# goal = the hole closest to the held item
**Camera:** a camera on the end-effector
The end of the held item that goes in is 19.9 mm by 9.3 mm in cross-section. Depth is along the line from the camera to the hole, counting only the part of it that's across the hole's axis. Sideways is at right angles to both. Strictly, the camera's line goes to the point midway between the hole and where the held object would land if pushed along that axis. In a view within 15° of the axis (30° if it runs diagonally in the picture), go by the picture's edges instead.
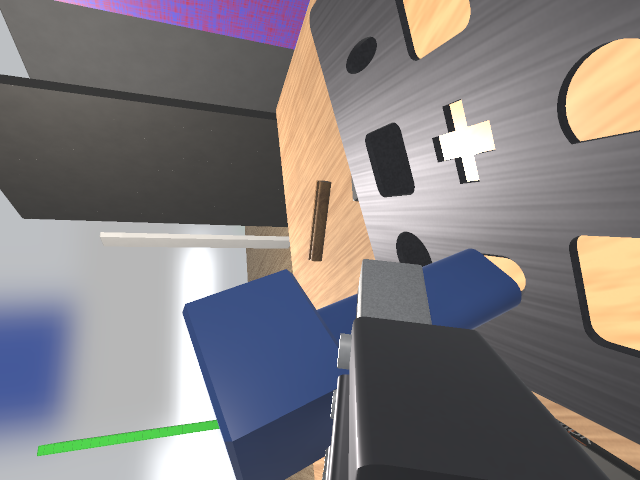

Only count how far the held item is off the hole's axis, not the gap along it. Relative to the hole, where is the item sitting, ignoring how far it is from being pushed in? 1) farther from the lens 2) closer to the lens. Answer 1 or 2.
2

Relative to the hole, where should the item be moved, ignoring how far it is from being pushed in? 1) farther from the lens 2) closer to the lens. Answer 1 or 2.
1

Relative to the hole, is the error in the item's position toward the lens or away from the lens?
Toward the lens

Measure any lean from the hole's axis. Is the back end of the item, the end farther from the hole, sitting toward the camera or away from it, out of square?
Toward the camera

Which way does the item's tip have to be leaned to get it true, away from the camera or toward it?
Toward

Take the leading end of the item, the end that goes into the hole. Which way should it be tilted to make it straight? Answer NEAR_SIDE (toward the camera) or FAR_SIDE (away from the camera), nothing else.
NEAR_SIDE

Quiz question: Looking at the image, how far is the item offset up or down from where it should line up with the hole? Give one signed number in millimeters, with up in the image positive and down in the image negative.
-0.6 mm

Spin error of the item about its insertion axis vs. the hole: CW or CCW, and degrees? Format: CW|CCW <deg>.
CW 36
